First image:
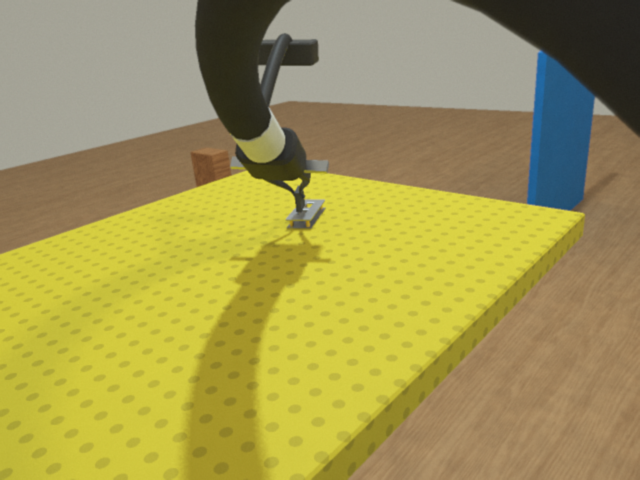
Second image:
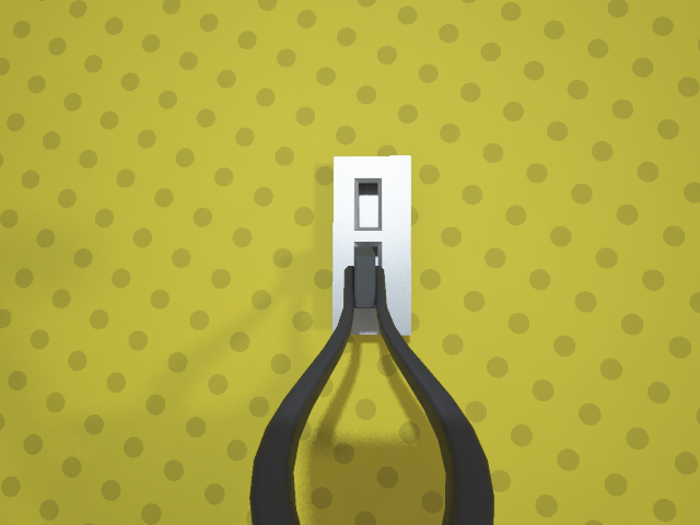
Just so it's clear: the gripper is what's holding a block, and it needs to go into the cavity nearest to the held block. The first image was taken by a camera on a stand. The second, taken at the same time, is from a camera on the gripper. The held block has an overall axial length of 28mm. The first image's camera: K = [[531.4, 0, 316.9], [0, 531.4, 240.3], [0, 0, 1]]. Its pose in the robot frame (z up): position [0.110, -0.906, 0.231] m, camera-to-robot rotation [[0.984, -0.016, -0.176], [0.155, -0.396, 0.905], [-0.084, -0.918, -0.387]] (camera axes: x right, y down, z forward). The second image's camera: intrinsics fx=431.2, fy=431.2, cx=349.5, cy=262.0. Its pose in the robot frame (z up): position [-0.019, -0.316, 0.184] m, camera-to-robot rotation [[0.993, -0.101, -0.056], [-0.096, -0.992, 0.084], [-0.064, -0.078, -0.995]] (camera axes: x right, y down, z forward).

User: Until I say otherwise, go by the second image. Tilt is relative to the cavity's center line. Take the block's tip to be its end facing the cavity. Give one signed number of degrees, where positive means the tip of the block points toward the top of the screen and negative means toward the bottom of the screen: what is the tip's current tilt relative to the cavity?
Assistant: 14
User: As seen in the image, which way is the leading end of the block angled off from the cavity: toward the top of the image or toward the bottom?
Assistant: top
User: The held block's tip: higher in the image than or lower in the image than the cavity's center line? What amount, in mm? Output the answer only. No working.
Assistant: 0.1 mm higher
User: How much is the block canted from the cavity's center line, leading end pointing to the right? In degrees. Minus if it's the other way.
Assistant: -4
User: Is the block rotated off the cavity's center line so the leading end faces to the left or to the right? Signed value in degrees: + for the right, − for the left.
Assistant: -4
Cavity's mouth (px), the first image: [302, 211]
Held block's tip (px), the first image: [300, 208]
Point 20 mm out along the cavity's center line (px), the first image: [301, 196]
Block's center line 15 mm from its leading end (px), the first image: [299, 198]
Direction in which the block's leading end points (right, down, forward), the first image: [0.08, 0.79, 0.60]
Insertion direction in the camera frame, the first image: [0.08, 0.92, 0.39]
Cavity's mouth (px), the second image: [367, 268]
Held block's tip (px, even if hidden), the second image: [362, 268]
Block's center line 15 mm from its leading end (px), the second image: [363, 275]
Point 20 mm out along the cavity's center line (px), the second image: [366, 265]
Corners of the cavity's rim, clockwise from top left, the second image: [358, 246], [377, 246], [377, 292], [357, 291]
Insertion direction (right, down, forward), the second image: [0.06, 0.08, 0.99]
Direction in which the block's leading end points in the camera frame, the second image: [0.00, -0.16, 0.99]
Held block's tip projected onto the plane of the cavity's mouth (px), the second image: [363, 268]
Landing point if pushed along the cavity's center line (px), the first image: [301, 211]
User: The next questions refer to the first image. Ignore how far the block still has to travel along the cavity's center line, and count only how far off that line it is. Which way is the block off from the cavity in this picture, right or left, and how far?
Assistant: Left, 1.8 mm
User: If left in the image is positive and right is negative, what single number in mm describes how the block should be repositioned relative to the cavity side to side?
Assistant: -1.8 mm
